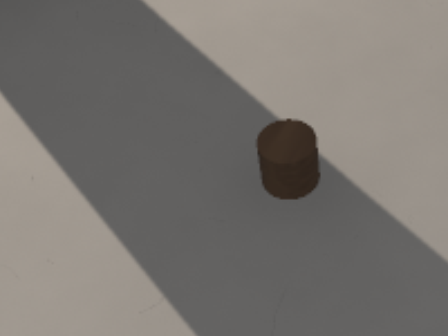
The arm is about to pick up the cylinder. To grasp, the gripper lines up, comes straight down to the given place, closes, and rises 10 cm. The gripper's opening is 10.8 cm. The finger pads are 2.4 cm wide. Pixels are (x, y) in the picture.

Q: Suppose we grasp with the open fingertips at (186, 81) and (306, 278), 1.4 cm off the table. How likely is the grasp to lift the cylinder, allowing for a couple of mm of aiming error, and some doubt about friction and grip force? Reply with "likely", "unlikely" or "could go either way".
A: could go either way
